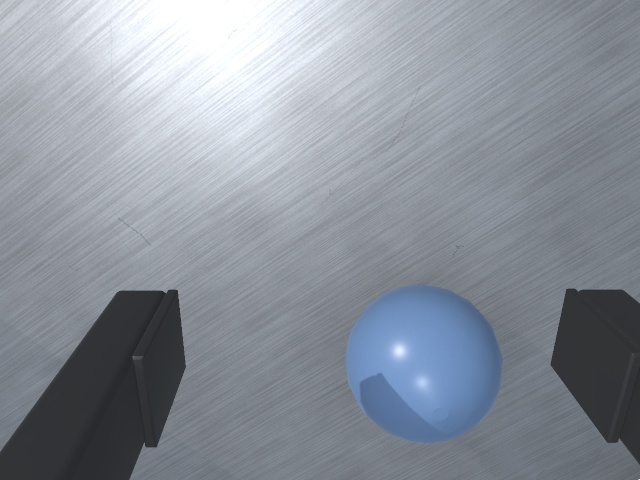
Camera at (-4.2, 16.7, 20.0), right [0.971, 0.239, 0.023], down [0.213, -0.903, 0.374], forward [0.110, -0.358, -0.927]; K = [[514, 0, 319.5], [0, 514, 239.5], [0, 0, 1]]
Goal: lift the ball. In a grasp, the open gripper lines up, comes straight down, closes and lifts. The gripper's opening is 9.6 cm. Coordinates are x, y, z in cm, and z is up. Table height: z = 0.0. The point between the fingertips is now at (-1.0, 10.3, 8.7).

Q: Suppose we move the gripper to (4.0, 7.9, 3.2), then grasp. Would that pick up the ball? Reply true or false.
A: true

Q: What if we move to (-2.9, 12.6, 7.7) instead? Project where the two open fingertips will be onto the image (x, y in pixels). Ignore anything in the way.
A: (129, 214) and (507, 214)

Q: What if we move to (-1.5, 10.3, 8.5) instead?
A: (165, 321) and (536, 319)
